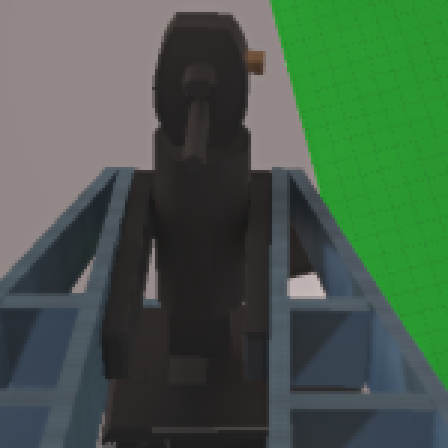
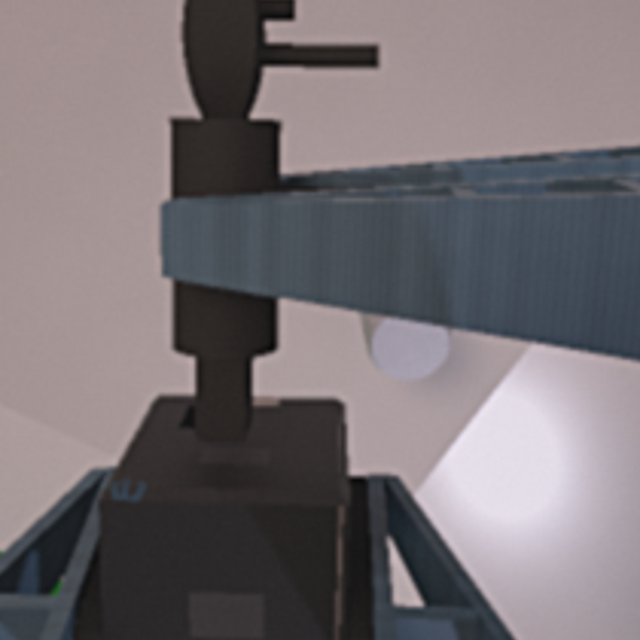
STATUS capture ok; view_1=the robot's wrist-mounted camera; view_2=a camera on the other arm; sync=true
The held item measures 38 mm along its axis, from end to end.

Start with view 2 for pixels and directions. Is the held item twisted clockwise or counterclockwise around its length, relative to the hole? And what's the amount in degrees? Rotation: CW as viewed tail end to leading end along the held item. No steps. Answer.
clockwise, 2 degrees
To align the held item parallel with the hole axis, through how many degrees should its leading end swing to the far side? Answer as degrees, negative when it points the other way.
2
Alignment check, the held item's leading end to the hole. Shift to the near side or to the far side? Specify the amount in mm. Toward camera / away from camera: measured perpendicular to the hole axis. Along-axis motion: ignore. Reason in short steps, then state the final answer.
View 2: leading end at x=225, y=430, hole at x=210, y=416
View 1: leading end at x=201, y=344, hole at x=285, y=340
Let g be the gap along the axis, d the offset away from view 2's camera, and s the offset to the right in view 2
s ≈ 1.3 mm
In view 2 it looks -1.2 mm out along the axis: 0.95 g + 0.31 d = -1.2
In view 1 it looks -9.0 mm across the axis (right is positive): 0.99 d + 0.15 s = -9.0
Solving: g = 1.8 mm, d = -9.3 mm
Final answer: far side, 9.3 mm
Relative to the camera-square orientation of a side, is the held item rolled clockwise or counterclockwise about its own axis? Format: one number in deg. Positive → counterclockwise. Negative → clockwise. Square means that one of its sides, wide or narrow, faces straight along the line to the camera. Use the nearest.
-7
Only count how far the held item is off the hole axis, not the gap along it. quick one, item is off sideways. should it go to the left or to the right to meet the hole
to the left
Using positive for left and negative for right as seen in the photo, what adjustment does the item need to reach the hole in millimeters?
+1.3 mm
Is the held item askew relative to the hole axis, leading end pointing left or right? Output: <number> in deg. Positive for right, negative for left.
0
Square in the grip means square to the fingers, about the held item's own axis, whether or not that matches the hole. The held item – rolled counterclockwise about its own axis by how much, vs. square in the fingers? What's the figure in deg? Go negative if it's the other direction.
0
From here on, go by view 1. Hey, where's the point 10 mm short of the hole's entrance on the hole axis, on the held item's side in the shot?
x=286, y=268
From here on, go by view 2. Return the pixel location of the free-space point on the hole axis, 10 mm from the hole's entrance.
x=209, y=313
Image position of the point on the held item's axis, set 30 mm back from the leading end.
x=226, y=67
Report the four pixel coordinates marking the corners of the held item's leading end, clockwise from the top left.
x=207, y=419, x=253, y=421, x=245, y=443, x=195, y=441
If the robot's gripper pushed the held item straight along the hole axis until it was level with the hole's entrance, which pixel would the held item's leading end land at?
x=225, y=449
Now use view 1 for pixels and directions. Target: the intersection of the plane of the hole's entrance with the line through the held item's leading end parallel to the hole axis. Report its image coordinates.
x=201, y=356
